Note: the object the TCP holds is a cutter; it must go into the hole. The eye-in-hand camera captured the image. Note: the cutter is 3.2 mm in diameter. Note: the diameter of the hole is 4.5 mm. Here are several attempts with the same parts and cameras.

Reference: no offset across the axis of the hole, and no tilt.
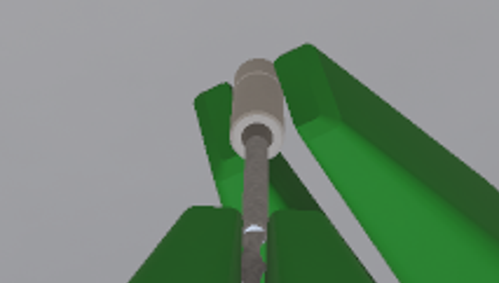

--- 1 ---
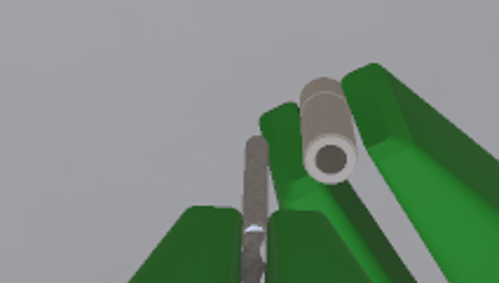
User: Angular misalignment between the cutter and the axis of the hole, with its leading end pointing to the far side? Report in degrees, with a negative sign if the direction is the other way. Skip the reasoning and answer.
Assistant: 0
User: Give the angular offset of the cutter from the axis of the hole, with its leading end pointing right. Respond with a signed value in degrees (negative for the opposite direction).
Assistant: 0
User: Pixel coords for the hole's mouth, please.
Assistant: [330, 159]
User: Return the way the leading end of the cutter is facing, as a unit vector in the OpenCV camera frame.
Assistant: [0.02, -0.27, 0.96]
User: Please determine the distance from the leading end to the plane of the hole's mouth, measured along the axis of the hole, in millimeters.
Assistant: 1.1

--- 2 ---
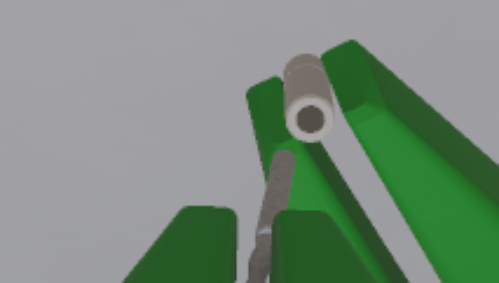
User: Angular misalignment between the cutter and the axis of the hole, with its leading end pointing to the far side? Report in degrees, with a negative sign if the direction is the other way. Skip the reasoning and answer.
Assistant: 1
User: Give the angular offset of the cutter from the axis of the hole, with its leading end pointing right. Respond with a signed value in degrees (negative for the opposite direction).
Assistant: 5
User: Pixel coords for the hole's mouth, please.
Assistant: [310, 119]
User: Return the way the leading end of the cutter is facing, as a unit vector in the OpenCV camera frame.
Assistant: [0.10, -0.21, 0.97]
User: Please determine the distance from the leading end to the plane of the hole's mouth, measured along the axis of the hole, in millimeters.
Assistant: 18.6

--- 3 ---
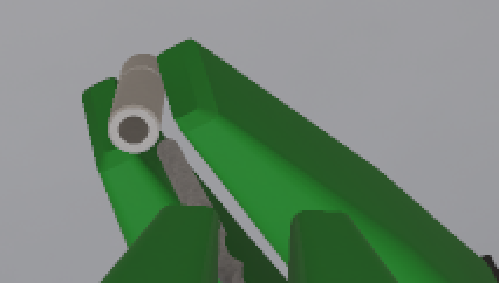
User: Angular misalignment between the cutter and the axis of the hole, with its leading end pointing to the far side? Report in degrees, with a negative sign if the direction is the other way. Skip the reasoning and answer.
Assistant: 3
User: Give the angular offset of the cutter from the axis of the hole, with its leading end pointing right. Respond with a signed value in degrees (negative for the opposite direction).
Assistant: -14
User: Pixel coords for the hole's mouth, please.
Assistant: [133, 130]
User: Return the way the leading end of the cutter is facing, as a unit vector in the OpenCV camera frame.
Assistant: [-0.25, -0.26, 0.93]
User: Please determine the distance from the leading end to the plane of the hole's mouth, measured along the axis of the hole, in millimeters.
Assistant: 12.0

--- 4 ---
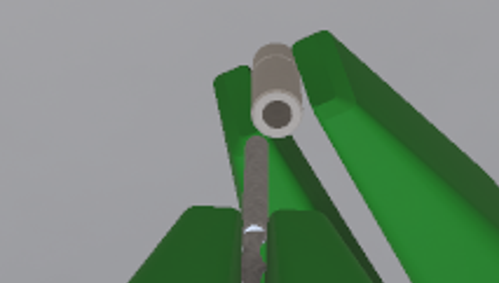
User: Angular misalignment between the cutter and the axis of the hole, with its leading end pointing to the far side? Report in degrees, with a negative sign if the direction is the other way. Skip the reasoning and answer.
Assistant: -1
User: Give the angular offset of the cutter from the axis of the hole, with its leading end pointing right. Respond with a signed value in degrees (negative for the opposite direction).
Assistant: 0
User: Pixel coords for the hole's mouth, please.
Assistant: [277, 114]
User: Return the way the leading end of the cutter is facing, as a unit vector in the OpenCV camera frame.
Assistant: [0.02, -0.27, 0.96]
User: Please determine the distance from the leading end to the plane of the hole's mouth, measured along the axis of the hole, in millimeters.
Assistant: 12.7

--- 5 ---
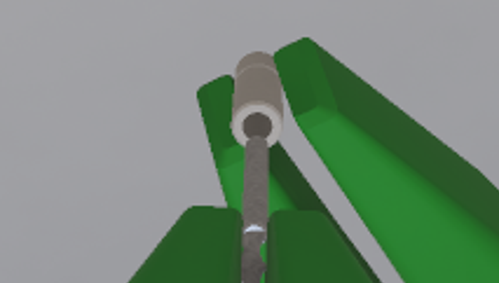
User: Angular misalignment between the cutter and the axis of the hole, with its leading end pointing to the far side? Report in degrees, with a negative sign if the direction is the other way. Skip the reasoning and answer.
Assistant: 0
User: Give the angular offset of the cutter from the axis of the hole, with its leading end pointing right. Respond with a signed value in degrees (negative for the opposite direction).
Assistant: 0
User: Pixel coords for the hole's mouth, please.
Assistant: [257, 126]
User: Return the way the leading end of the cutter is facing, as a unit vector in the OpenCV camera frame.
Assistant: [0.02, -0.27, 0.96]
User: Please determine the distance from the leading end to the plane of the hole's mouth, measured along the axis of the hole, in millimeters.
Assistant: 11.1

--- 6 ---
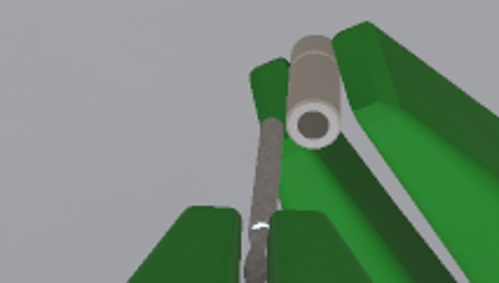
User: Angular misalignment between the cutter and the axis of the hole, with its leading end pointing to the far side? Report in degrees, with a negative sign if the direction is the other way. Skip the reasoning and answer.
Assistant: 0
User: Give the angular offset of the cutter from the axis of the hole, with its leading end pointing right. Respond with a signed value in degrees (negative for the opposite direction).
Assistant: 0
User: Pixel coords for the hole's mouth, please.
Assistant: [313, 125]
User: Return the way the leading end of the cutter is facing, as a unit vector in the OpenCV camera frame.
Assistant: [0.07, -0.36, 0.93]
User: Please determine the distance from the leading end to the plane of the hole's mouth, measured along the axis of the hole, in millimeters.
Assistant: 1.6

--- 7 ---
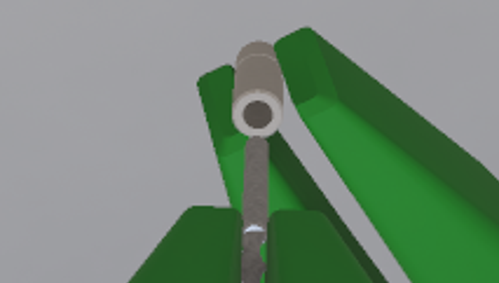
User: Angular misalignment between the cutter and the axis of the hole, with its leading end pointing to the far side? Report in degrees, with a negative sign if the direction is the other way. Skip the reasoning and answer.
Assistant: 0
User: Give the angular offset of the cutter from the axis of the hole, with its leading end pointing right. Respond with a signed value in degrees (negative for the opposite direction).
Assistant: 0
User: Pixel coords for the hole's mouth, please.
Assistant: [257, 114]
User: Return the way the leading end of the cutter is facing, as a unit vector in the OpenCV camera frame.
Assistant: [0.02, -0.27, 0.96]
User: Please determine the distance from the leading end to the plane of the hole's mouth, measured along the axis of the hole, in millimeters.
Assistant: 11.9
